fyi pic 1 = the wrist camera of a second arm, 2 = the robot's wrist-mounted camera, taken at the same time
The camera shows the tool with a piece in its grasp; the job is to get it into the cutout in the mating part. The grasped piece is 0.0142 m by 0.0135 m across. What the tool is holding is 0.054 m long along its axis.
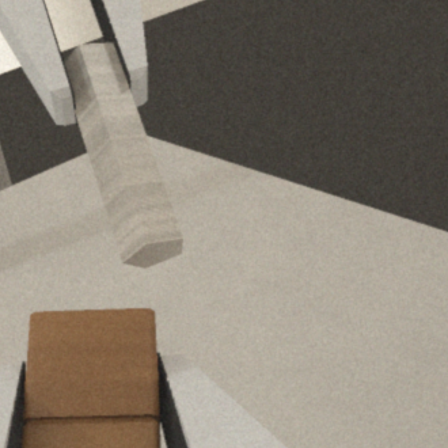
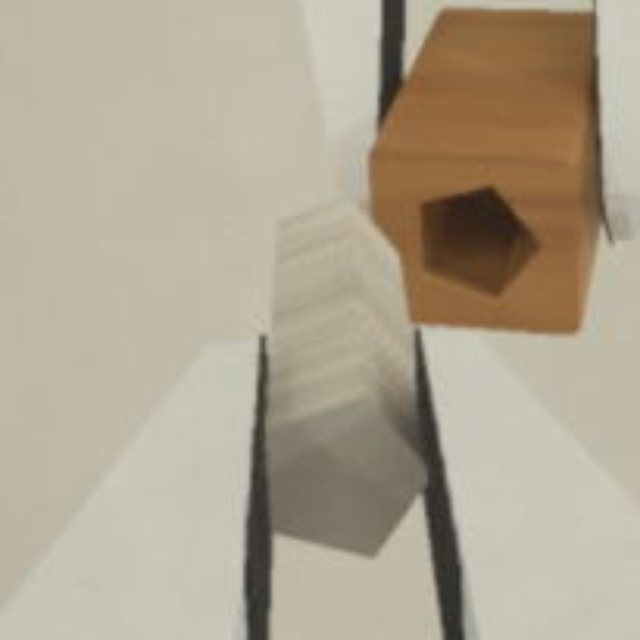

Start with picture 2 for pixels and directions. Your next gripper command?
Swing the piece's back end 10 degrees to the left and 15 degrees away from the viewer, pivoting on its tip. Shift the piece 14.6 mm to the right and 0.6 mm away from the viewer. Then slide it straight in.
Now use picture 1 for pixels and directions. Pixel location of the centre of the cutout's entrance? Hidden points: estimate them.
[96, 335]
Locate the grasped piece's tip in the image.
[155, 253]
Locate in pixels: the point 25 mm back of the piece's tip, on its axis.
[123, 157]
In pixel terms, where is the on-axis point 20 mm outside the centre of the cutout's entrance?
[97, 254]
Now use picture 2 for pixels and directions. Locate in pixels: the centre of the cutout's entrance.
[474, 243]
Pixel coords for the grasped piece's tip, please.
[332, 256]
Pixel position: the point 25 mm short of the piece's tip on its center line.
[335, 342]
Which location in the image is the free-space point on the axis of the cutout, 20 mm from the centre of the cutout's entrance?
[444, 333]
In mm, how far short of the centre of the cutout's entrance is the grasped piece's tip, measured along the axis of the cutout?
15.9 mm
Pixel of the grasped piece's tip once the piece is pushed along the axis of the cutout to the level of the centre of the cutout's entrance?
[363, 191]
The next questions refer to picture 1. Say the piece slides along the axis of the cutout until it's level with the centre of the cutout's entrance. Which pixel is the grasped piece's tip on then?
[158, 320]
